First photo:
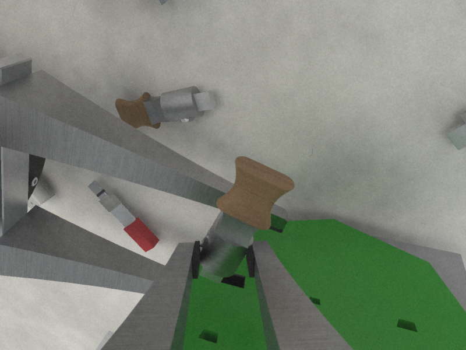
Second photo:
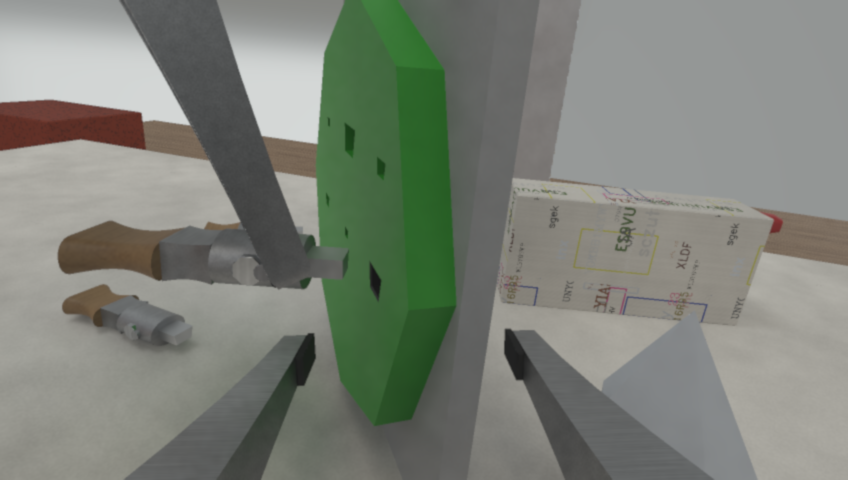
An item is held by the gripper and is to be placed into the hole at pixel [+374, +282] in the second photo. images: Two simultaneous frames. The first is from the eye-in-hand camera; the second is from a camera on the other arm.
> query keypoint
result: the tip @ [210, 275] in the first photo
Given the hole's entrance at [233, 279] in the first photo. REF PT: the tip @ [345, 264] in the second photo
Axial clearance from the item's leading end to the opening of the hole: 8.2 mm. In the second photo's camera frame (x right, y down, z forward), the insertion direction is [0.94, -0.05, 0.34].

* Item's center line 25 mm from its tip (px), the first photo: [233, 232]
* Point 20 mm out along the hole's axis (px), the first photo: [233, 242]
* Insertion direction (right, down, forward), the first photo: [0.00, 0.85, 0.52]
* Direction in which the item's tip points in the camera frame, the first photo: [-0.34, 0.74, 0.58]
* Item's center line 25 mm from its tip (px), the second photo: [224, 255]
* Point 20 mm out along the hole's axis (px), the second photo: [284, 289]
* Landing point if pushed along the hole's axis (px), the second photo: [384, 261]
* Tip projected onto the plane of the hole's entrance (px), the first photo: [211, 290]
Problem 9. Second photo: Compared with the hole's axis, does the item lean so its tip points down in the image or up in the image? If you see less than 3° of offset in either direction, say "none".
Down
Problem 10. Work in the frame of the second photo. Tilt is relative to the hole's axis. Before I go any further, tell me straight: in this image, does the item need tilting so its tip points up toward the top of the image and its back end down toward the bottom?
Yes
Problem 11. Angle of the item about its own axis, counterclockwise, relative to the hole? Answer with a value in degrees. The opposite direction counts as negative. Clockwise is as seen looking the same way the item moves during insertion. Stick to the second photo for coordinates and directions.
4.9
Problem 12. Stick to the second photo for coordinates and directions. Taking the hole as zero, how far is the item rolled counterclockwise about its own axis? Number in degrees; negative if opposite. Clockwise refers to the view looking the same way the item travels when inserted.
4.9
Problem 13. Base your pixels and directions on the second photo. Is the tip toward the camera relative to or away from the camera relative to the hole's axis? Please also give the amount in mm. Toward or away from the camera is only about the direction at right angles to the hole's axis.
Toward, 9.3 mm
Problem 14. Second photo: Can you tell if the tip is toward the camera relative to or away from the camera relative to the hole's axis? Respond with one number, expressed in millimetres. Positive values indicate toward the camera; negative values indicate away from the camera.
9.3
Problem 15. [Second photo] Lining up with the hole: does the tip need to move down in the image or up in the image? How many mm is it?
Down, 4.3 mm
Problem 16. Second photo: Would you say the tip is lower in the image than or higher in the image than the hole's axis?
Higher
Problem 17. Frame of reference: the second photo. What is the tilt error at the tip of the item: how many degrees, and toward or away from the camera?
19.2° toward the camera
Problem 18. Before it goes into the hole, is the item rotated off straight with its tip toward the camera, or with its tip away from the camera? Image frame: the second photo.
It's rotated with its tip toward the camera.
